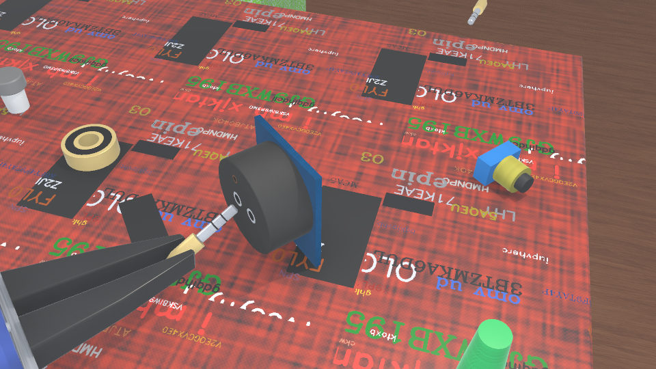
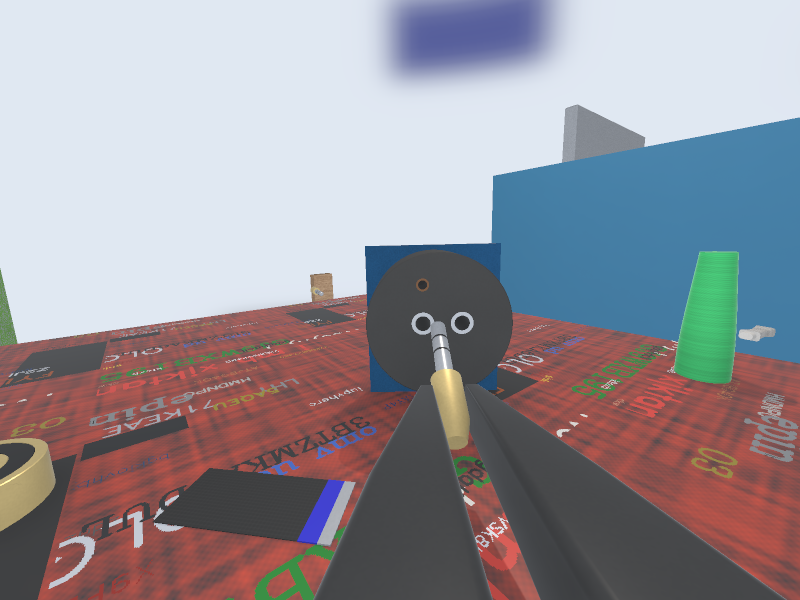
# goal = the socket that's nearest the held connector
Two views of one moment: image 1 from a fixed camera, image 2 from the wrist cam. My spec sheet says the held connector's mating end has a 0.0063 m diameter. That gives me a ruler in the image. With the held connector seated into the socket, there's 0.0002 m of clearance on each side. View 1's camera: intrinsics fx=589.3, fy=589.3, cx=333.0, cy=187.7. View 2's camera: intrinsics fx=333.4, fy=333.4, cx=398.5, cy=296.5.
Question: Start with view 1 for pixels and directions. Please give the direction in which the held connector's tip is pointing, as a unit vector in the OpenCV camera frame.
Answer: [0.74, -0.66, 0.09]
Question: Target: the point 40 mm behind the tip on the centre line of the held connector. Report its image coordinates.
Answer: (186, 250)
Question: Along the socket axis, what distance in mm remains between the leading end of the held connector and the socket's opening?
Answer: 4.7 mm
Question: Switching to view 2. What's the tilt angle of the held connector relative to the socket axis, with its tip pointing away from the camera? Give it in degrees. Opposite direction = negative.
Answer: -24
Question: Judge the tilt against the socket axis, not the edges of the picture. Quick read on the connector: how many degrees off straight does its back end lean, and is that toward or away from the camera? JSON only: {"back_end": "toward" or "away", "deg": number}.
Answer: {"back_end": "away", "deg": 24}
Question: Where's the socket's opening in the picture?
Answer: (423, 323)
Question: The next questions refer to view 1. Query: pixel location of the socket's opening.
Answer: (237, 199)
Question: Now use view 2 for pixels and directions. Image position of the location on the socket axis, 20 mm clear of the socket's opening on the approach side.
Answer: (426, 336)
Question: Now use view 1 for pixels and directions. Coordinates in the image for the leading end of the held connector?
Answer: (235, 207)
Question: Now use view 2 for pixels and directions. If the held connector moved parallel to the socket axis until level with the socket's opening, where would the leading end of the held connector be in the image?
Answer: (436, 322)
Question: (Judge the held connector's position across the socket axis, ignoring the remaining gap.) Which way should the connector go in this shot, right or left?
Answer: It should go left.
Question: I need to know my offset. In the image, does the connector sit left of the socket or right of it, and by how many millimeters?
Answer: Right of it, 5.8 mm
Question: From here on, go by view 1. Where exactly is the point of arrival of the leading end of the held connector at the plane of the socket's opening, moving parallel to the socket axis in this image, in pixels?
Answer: (242, 204)
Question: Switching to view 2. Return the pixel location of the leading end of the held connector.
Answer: (437, 325)
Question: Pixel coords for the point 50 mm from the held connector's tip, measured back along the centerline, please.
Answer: (453, 429)
